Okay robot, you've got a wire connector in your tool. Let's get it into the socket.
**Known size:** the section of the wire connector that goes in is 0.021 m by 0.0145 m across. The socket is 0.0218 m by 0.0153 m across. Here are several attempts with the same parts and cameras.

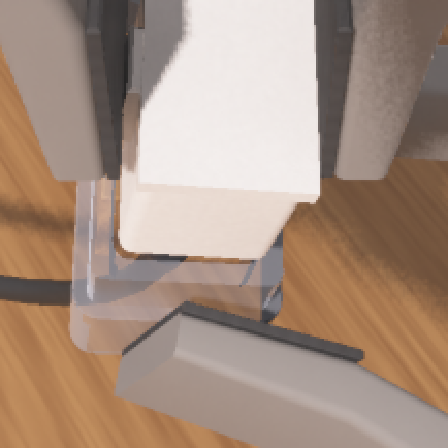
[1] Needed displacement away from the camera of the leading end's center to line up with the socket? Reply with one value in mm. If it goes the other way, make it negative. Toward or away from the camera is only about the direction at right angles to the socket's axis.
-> +2
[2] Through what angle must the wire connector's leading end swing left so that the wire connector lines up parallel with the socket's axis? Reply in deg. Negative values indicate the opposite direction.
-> -2.3
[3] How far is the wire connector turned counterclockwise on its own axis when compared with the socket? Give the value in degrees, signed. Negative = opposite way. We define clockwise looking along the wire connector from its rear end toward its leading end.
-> 0.0
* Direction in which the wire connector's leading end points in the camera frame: [-0.17, 0.40, 0.90]
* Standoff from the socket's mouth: 7 mm

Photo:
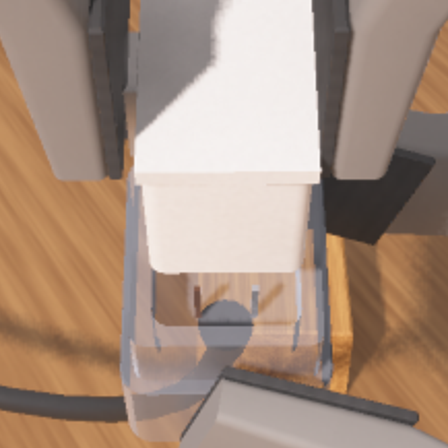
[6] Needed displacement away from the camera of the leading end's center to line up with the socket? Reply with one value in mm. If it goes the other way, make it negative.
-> 0
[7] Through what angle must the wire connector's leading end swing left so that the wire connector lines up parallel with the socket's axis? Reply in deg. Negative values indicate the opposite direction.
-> 0.0
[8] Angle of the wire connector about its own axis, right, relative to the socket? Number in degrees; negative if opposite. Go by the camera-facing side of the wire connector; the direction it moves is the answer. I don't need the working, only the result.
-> 0.0
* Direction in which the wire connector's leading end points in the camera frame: [0.00, 0.53, 0.85]
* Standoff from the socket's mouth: 11 mm

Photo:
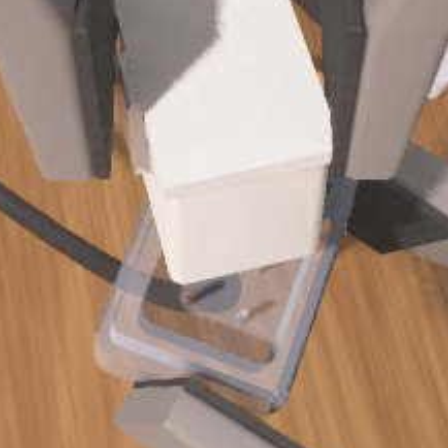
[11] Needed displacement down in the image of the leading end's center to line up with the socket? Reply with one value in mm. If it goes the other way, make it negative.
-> +4
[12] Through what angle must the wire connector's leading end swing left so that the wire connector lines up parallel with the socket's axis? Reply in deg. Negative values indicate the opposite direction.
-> +6.3
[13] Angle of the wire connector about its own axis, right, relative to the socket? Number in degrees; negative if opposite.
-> +33.6
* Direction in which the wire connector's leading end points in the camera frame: [0.00, 0.53, 0.85]
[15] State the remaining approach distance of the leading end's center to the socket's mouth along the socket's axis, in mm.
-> Hard to tell from nearly end-on: about 6 to 21 mm. A look from the side would help.

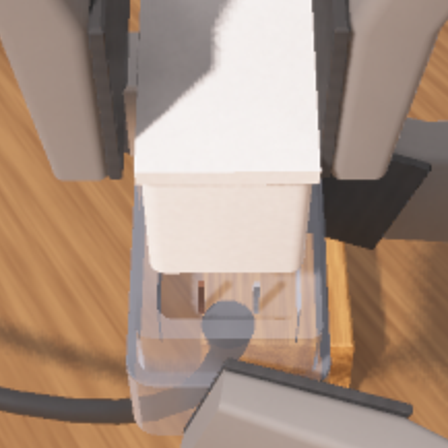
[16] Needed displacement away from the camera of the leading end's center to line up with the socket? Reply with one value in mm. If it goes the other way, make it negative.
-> +3
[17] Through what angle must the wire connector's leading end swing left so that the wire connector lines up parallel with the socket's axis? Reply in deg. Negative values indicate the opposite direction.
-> 0.0
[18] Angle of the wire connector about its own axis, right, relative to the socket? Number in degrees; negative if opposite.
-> +0.6
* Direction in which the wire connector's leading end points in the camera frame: [0.00, 0.53, 0.85]
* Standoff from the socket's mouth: 16 mm

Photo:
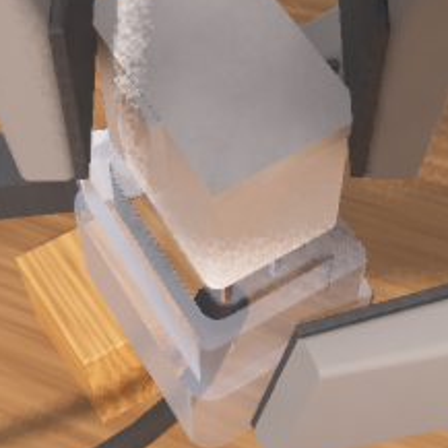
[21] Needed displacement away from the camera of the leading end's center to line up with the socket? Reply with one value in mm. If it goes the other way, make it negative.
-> 0
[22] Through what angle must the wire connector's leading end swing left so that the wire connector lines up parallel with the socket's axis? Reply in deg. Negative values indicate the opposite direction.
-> 0.0
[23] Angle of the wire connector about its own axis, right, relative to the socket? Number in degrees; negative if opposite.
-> 0.0
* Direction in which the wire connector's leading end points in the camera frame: [0.00, 0.53, 0.85]
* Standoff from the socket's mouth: 6 mm

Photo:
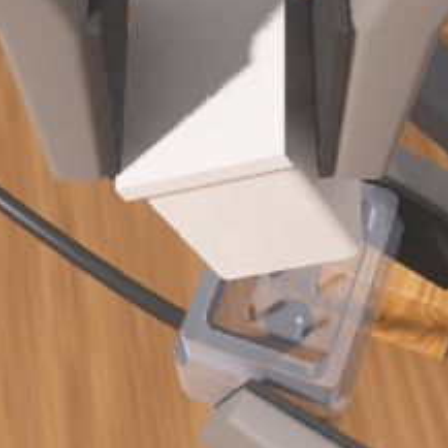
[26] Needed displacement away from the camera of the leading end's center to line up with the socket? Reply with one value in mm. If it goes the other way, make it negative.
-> +2
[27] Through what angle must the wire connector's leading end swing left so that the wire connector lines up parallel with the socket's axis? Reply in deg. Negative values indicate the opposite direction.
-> +23.0
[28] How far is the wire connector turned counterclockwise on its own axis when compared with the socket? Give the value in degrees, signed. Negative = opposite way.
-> +20.4
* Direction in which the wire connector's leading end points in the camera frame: [0.41, 0.51, 0.76]
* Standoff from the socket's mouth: 33 mm

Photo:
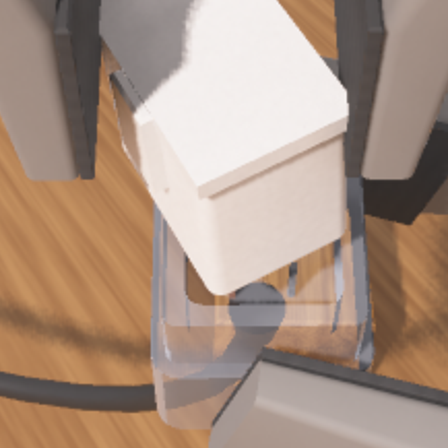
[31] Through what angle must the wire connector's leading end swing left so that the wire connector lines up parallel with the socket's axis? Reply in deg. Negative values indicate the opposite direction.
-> +4.3
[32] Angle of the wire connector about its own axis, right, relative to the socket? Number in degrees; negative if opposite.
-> +27.5
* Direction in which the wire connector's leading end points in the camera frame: [0.07, 0.59, 0.80]
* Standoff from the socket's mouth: 4 mm

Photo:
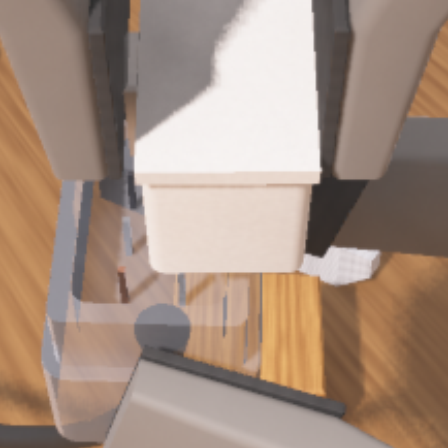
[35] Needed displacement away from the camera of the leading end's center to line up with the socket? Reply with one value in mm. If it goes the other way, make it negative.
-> +1
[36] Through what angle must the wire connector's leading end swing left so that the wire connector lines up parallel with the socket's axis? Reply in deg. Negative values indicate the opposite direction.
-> +0.4
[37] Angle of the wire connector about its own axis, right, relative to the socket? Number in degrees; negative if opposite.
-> +2.0
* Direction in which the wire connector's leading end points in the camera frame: [0.00, 0.53, 0.85]
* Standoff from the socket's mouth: 7 mm
